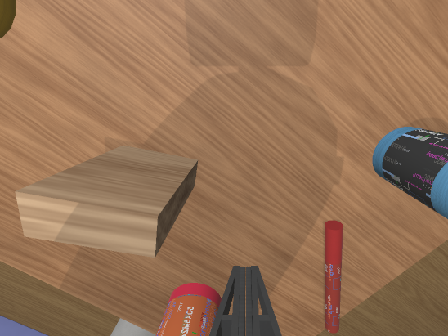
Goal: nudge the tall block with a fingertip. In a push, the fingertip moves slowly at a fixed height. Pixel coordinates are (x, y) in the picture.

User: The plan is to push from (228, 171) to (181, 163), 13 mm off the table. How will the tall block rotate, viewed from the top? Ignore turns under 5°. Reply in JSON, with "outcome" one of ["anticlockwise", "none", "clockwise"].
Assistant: {"outcome": "anticlockwise"}
